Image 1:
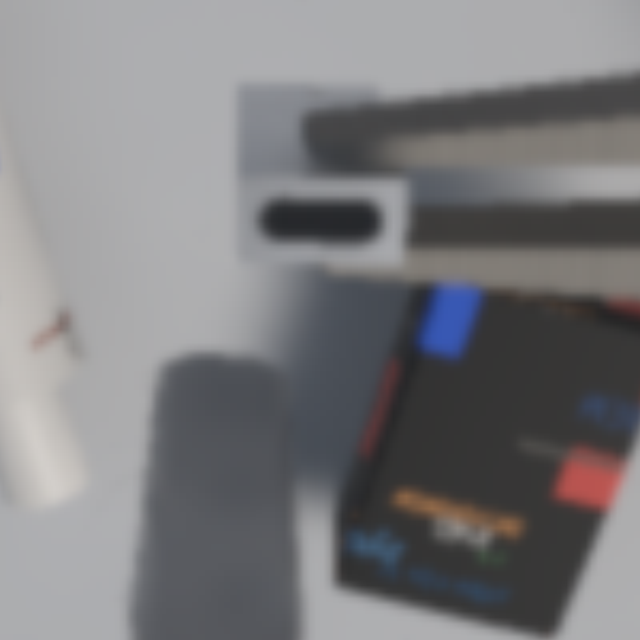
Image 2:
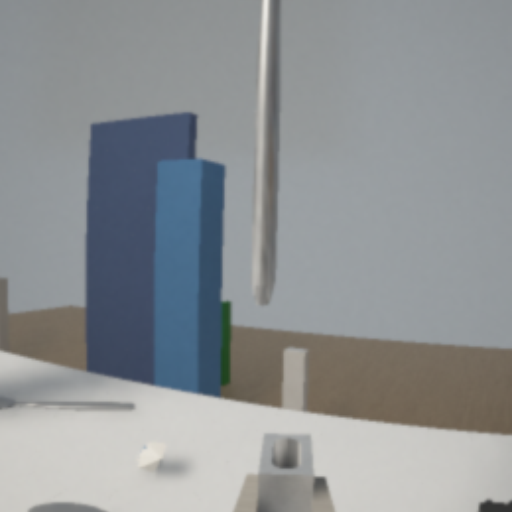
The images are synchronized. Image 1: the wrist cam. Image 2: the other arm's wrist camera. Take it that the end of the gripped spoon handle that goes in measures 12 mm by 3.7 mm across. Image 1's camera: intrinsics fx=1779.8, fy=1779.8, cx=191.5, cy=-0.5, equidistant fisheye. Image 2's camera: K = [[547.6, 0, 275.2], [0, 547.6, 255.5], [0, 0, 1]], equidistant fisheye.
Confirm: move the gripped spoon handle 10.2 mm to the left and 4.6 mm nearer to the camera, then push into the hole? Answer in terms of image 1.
No. That move goes the wrong way. Twist the gripped spoon handle 4° anticlockwise, as seen from its rear end. Shift the gripped spoon handle 10.2 mm to the right and 4.6 mm nearer to the camera. Then slide it straight in.
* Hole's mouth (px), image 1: [320, 221]
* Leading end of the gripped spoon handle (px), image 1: [223, 364]
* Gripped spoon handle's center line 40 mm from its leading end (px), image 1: [217, 579]
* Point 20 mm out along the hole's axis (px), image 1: [329, 286]
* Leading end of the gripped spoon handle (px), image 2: [263, 302]
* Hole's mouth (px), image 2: [286, 452]
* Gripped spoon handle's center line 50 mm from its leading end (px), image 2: [270, 44]
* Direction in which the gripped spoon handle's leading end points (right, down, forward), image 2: [-0.02, 1.00, 0.08]
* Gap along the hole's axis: 26.7 mm
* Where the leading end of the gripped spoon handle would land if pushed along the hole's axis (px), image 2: [260, 431]
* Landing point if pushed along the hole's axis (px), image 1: [226, 267]
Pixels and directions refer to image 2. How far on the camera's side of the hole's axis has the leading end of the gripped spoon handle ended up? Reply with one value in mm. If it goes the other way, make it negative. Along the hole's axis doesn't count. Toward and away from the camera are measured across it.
-10.0
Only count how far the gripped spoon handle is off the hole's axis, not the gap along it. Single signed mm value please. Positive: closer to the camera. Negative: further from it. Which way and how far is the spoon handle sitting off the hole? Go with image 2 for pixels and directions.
-10.0
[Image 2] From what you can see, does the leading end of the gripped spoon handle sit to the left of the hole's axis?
Yes
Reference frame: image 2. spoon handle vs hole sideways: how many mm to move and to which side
5.1 mm, right
